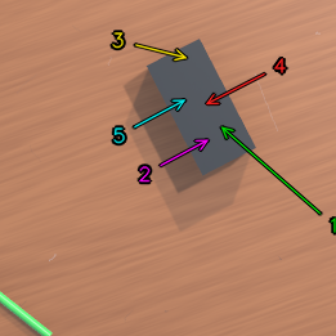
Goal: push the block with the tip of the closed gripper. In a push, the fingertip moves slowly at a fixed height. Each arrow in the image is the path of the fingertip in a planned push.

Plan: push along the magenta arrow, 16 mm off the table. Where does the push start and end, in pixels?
From [160, 165] to [207, 140]

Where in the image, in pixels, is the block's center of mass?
[201, 106]

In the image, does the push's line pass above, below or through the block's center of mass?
Below it

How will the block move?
It slides, and turns counterclockwise by about 20° (seen from above).
